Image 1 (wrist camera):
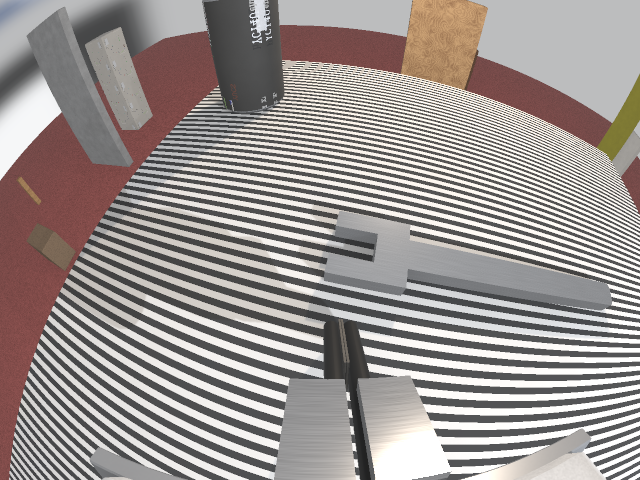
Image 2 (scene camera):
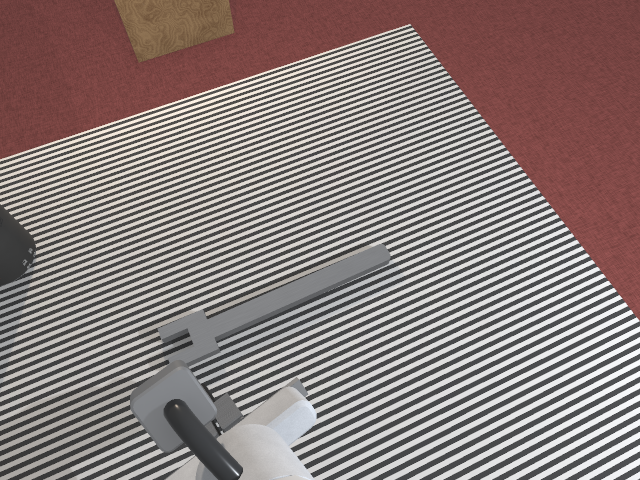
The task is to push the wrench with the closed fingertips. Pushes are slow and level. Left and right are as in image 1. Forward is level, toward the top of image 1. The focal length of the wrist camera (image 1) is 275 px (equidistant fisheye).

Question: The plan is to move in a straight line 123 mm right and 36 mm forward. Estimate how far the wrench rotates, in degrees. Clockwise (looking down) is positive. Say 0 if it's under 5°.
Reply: 0
